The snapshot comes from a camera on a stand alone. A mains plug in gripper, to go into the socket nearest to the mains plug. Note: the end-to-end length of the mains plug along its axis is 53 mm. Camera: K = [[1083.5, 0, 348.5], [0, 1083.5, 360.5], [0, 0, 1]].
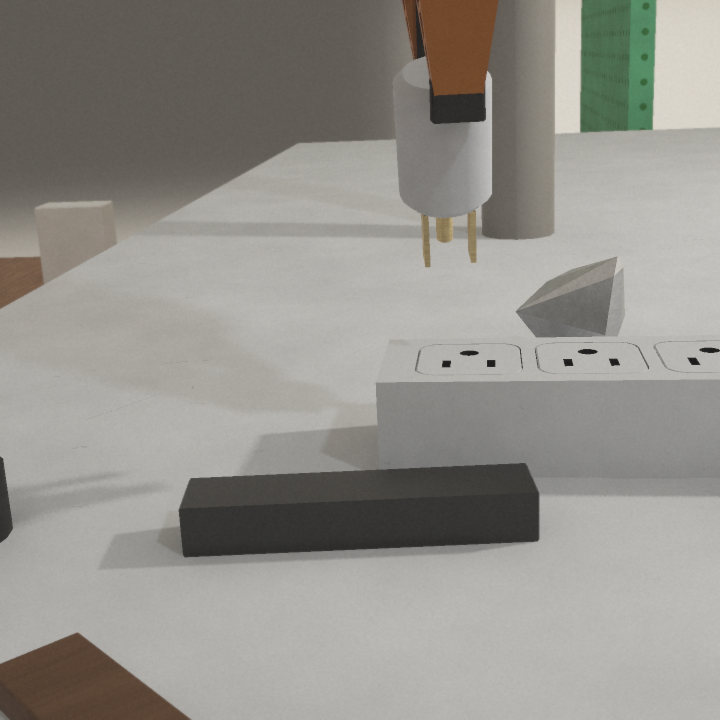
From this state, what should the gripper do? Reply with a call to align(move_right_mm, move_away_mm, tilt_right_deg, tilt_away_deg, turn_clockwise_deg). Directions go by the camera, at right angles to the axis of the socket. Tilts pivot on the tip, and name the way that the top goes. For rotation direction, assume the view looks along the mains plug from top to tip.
align(5.6, -0.5, 0, 22, 8)

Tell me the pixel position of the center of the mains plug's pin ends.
(447, 250)

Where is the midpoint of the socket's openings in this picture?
(469, 358)

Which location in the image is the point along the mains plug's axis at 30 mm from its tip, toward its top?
(444, 154)

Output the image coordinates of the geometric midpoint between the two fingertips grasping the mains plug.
(449, 117)

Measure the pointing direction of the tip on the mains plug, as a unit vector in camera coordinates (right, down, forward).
[0.08, 0.79, 0.61]

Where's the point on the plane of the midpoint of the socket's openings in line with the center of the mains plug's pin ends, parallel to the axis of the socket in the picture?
(449, 358)

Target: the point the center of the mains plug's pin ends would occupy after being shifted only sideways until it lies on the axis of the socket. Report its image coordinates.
(467, 249)

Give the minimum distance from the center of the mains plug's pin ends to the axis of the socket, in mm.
5.6 mm
